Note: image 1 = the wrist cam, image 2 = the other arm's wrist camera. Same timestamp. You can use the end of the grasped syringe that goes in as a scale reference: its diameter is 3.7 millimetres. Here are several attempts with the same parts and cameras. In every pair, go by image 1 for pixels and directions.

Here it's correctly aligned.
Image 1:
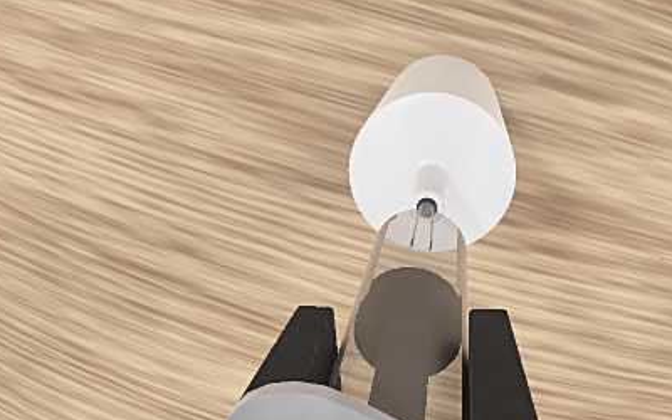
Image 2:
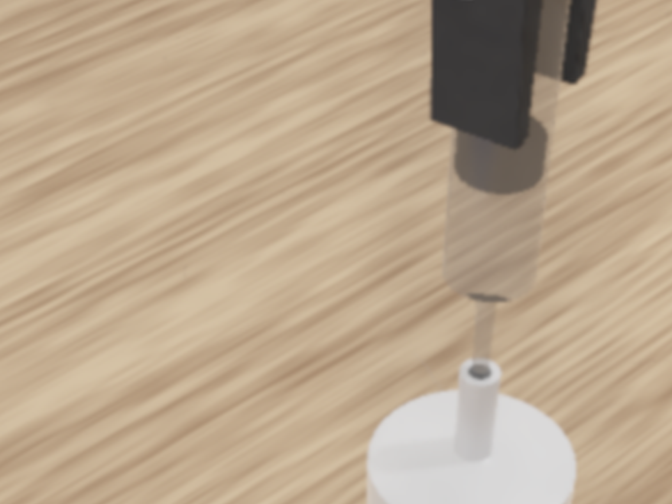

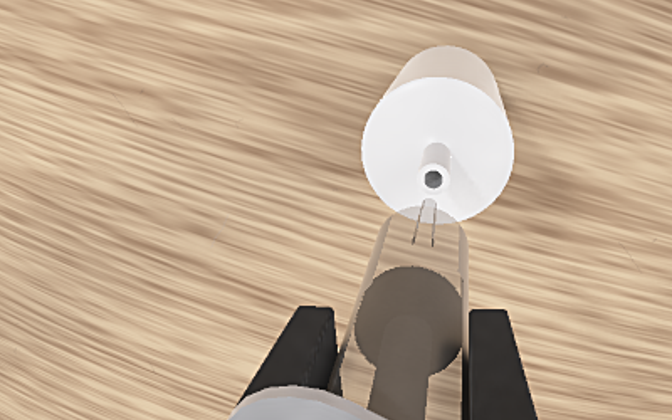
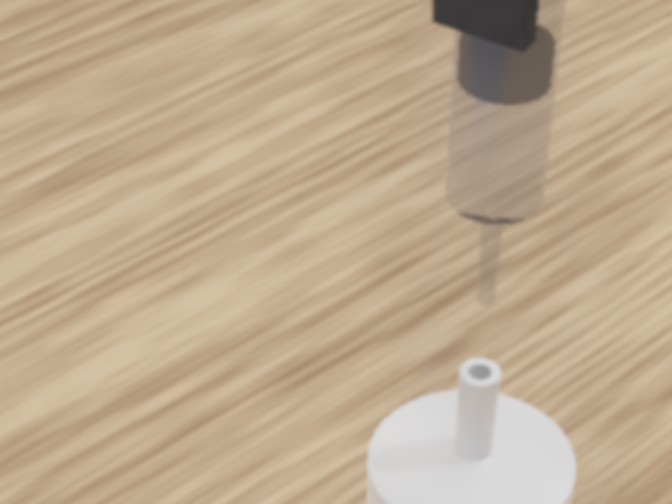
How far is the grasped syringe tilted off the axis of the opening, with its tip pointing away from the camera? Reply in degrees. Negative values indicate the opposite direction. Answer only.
-0.6
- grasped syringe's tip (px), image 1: [429, 205]
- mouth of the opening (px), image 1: [433, 179]
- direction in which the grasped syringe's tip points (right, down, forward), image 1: [0.01, -0.25, 0.97]

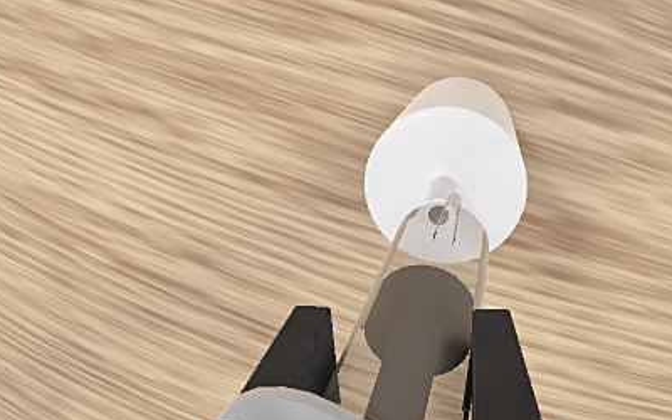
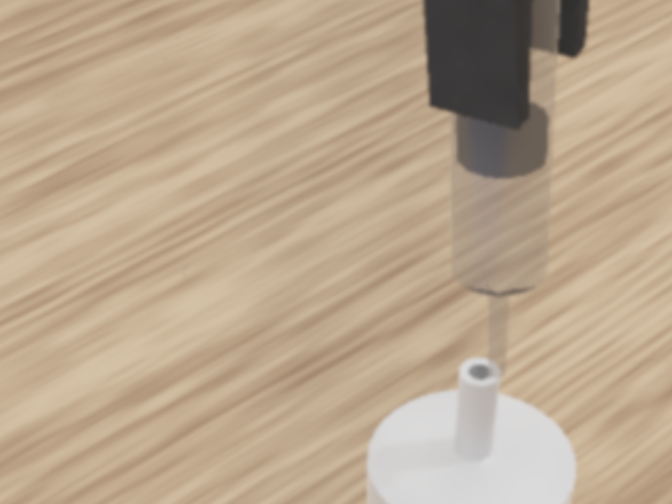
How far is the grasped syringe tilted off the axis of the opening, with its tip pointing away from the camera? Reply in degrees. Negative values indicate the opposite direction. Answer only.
-5.9
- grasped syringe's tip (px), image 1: [454, 200]
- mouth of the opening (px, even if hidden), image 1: [438, 215]
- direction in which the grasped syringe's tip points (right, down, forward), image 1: [0.09, -0.27, 0.96]

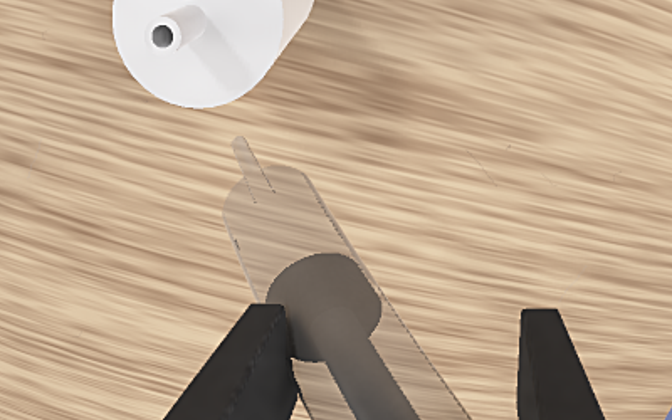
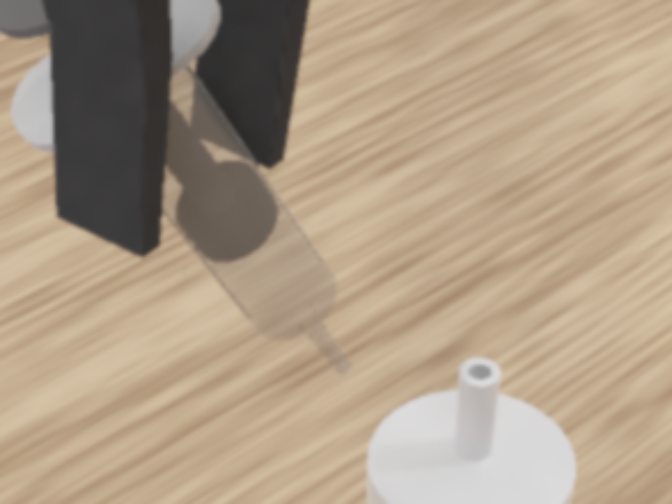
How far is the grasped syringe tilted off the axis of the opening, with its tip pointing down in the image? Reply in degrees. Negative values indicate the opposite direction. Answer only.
-13.4
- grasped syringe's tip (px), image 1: [238, 143]
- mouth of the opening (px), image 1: [162, 36]
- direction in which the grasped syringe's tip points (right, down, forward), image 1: [-0.52, -0.48, 0.71]

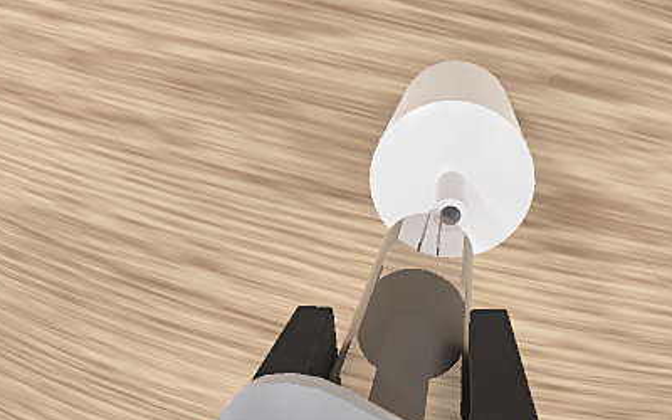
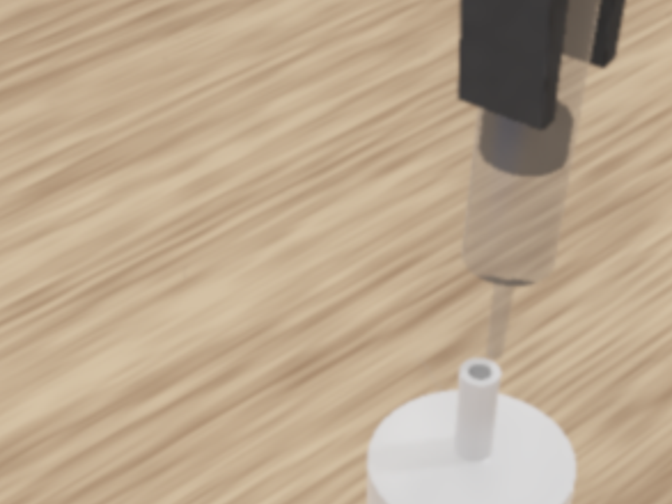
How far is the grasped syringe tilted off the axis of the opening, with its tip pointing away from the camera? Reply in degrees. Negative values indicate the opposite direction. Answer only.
1.2
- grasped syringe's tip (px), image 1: [435, 215]
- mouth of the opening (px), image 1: [450, 215]
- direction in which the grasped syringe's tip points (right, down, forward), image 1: [0.03, -0.22, 0.98]

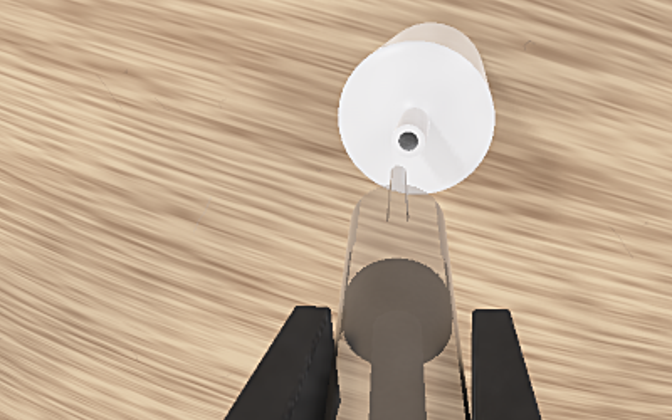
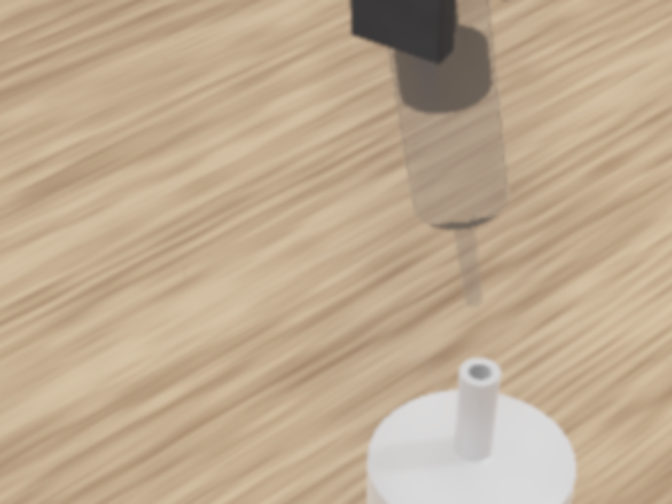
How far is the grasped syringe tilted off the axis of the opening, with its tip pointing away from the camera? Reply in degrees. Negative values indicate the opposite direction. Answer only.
-6.3
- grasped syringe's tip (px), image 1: [398, 172]
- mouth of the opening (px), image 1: [408, 141]
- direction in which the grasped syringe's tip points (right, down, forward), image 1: [-0.09, -0.38, 0.92]
